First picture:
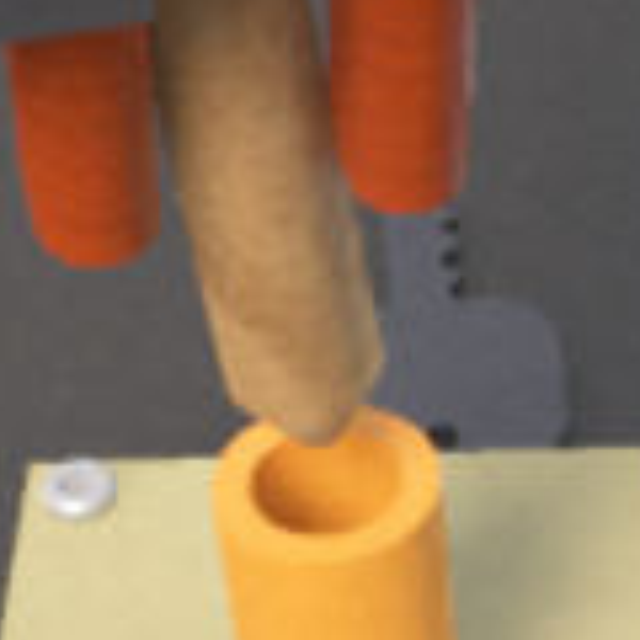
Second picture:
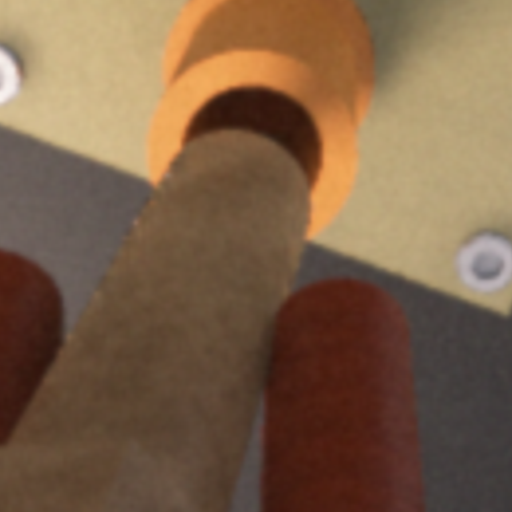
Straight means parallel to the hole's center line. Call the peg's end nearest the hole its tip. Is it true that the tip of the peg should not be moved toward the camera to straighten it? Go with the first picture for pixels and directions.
No

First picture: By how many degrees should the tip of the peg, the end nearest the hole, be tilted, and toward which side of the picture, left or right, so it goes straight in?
4° to the left
